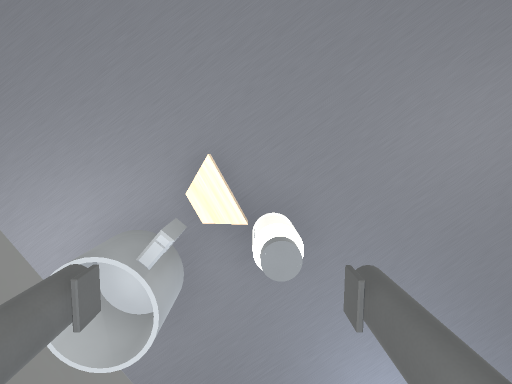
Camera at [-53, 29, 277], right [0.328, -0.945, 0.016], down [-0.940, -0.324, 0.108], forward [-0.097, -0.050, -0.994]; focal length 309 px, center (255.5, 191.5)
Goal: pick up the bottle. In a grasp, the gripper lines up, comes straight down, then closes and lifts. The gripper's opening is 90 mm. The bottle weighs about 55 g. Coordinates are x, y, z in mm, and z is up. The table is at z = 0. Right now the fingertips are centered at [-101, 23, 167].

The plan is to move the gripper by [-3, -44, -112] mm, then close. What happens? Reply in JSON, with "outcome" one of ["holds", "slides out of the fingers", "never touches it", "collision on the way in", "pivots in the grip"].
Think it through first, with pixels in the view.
Open fingertips: [230, 245] and [352, 246]
Their height above the table: 55 mm
Way in: clear.
The fingers overlap it by 23 mm from their tips.
Width at the pads: 37 mm
Once gripped, the pads press on it about 30° from head-on.
Weight: about 55 g
Center of mass: [276, 243], 4 mm horizontally from the middle of where it's gripped
The pads can hold that.
Answer: {"outcome": "holds"}
